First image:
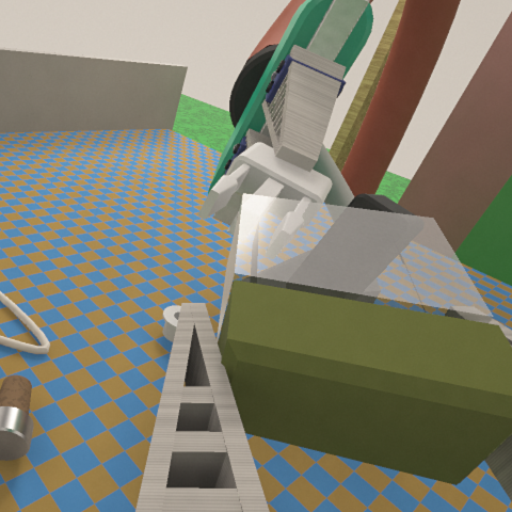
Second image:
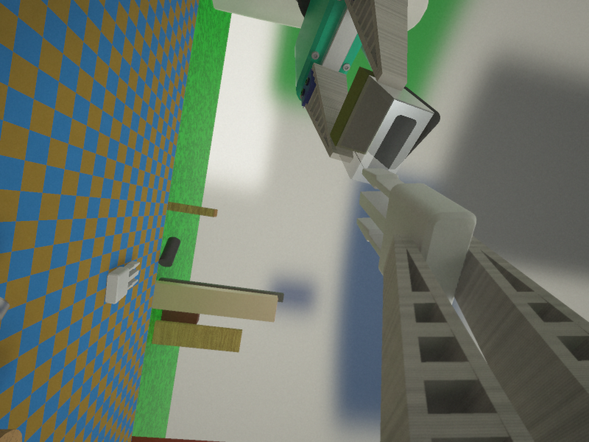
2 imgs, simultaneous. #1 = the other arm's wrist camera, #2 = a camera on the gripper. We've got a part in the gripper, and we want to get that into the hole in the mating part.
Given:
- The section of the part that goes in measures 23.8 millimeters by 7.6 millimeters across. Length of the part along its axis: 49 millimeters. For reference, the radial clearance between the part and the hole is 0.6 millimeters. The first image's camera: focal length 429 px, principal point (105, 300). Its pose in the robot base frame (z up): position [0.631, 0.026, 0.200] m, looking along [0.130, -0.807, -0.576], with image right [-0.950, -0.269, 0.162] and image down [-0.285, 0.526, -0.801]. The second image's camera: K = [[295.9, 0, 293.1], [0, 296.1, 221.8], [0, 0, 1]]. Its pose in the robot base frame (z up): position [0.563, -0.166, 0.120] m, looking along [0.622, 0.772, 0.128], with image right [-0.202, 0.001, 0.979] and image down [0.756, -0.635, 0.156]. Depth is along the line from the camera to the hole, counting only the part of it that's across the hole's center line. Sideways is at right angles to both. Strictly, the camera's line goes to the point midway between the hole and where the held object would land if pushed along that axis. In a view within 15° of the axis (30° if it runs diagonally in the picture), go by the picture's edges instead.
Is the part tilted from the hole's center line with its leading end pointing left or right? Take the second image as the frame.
Left
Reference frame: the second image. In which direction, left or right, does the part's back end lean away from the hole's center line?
Right
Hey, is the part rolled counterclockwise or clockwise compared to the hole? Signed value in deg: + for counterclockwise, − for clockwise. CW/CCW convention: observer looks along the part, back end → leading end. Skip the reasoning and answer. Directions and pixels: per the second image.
17
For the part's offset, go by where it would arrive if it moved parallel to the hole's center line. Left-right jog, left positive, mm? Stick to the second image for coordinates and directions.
-15.2 mm
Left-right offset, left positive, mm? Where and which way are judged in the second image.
15.2 mm
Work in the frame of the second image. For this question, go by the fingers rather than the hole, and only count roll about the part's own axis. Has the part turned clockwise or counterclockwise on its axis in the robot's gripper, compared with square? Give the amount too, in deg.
0°
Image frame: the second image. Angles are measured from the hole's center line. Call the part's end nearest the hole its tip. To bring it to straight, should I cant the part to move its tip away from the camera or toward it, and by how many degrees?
Tip toward the camera, 13°
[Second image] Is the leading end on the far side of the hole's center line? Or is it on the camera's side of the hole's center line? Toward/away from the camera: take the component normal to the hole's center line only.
Far side
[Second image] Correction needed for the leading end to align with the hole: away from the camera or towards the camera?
Towards
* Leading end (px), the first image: (242, 224)
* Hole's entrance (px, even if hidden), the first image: (319, 243)
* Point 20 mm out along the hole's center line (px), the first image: (311, 200)
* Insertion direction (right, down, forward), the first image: [-0.28, 0.61, -0.74]
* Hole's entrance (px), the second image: (390, 148)
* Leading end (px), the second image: (369, 197)
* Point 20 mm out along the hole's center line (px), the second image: (411, 176)
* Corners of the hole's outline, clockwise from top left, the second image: (397, 113), (418, 120), (383, 178), (364, 173)
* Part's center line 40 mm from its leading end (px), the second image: (422, 251)
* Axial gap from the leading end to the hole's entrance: 13.7 mm
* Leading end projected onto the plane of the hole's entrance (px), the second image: (359, 177)
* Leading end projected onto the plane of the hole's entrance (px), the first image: (239, 254)
